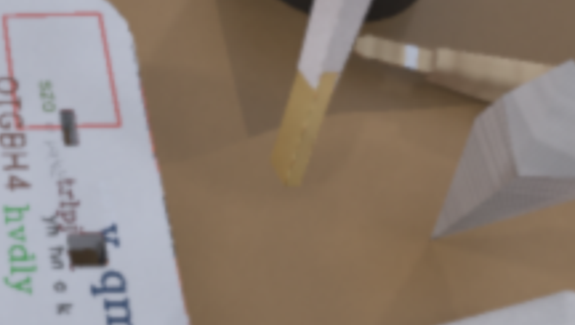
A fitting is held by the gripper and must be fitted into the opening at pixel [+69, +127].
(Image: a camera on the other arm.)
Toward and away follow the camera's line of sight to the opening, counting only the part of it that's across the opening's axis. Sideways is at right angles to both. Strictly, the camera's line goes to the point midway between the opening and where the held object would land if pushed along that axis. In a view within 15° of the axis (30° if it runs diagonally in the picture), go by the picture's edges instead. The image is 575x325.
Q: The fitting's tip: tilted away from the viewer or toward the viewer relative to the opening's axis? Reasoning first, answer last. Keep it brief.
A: If it were straight, the fitting would be seen about 36° from end-on
It's seen about 56° from end-on
Its rear end leans 56 - 36 = 20° away from the viewer, so its tip points toward the viewer
Answer: toward
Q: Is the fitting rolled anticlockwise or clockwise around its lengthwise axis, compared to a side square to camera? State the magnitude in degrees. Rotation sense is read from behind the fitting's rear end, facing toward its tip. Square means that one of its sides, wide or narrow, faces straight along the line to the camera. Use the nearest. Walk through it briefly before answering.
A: Across its tip, its midline runs from (276,173) to (292,173)
Square to the camera, that would run from (276,171) to (292,175)
So it's rolled about 30° anticlockwise
Answer: anticlockwise, 30°
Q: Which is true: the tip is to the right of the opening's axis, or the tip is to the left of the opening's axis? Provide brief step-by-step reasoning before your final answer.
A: Tip at (284,173), opening at (69,127)
Gap along the axis ≈ 7.4 mm
Pushed straight in, it lands at (268,195)
Its miss has a component of 208.0 px to the right
Scale that way ≈ 6.12 px/mm
Offset = 208.0 / 6.12 = 34.0 mm
Answer: right
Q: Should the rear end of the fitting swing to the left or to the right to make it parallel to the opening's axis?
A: right
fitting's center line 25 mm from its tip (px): (330,34)
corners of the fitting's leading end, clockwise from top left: (268,160), (284,160), (300,187), (284,187)
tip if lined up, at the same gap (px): (76,104)
